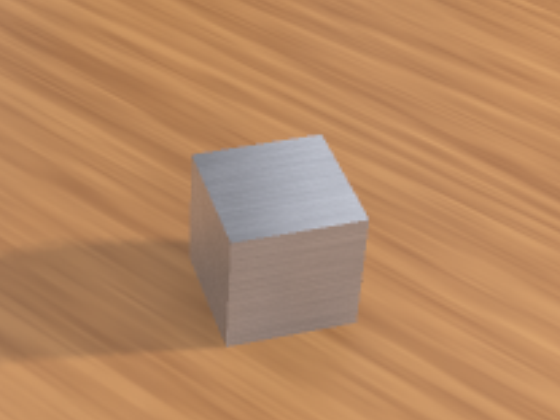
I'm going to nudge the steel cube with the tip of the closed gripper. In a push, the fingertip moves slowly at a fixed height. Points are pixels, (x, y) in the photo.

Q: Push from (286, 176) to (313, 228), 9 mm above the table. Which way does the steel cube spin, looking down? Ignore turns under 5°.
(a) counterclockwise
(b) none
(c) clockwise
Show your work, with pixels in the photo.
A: In the photo, it goes mostly down.
The center of mass is at (274, 239). Projected to the push's height, it's at (272, 267).
The push's line passes right of the center of mass.
Pushing down, right of the center of mass, turns it clockwise.
Answer: c
